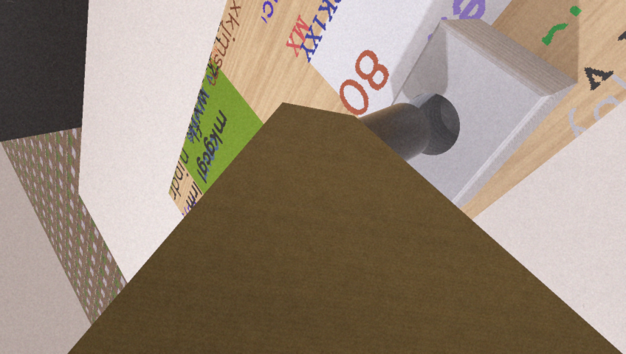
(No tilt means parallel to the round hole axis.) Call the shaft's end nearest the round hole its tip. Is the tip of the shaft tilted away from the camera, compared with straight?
Yes

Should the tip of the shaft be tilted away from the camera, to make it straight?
No

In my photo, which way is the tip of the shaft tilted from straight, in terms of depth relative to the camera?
Away from the camera

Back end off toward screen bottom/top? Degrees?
Toward screen bottom, 3°

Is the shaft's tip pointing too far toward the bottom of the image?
No

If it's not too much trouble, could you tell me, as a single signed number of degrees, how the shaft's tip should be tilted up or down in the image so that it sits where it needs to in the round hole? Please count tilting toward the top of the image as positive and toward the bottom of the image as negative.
-3°

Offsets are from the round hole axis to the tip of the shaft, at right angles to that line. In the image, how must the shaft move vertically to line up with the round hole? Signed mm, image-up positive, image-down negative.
-1 mm
